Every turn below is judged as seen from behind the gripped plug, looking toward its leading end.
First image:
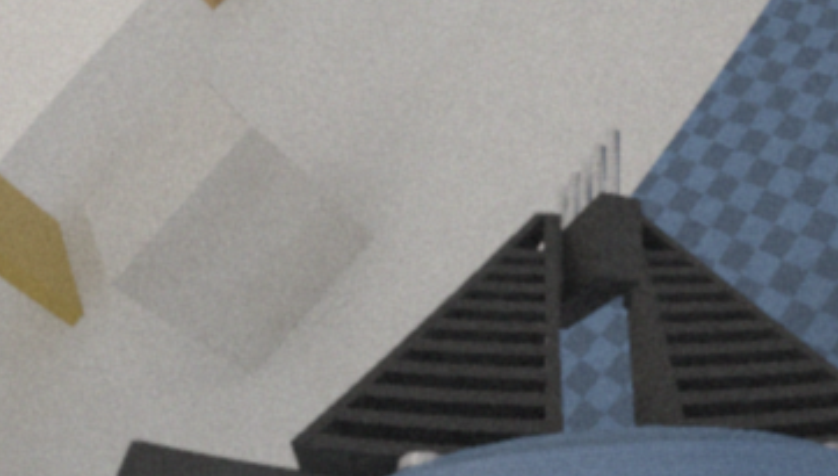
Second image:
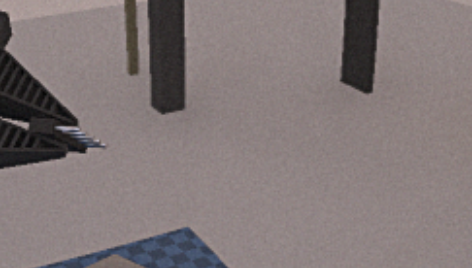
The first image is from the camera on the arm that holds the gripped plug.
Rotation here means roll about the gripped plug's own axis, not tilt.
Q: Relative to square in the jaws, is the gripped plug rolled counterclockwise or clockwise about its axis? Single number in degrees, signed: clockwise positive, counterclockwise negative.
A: +18

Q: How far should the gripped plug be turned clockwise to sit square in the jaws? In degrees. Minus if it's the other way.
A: -18
